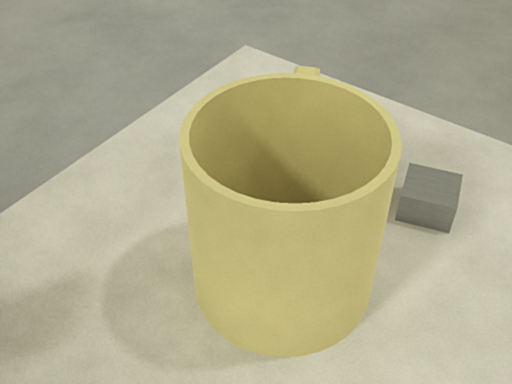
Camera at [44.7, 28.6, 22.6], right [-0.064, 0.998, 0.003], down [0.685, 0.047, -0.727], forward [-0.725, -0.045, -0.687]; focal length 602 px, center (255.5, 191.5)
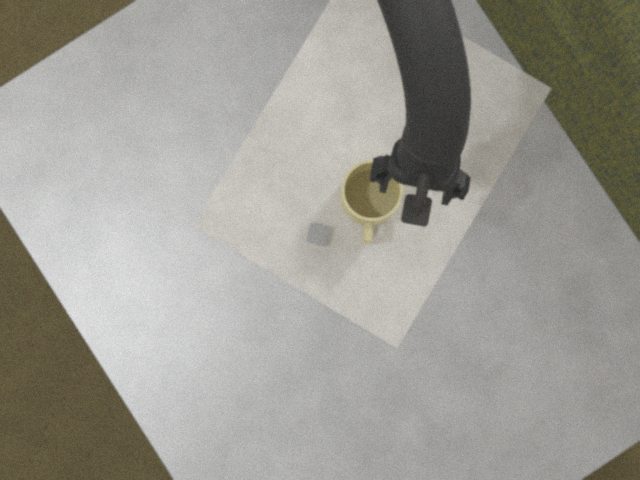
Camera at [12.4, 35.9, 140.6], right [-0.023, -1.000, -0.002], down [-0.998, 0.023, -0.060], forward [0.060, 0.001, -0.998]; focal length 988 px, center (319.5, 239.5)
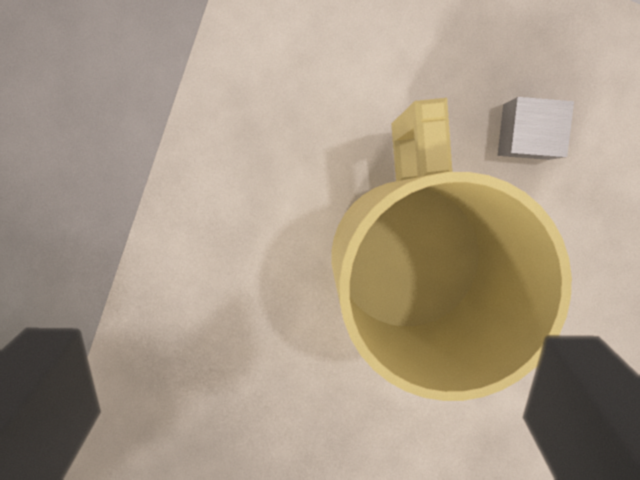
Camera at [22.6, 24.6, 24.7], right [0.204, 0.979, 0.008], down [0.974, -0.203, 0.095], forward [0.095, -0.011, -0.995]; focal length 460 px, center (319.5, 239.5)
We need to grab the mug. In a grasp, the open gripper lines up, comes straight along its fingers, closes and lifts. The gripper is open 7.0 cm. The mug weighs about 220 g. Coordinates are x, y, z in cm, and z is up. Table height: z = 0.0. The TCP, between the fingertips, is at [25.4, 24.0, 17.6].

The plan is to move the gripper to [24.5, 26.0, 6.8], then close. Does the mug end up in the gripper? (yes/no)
yes

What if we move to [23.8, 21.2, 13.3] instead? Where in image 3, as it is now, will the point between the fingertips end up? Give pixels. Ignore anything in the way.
[193, 269]

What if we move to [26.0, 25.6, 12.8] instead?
[377, 312]

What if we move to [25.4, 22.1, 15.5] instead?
[224, 353]

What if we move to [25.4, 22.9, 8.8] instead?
[284, 284]
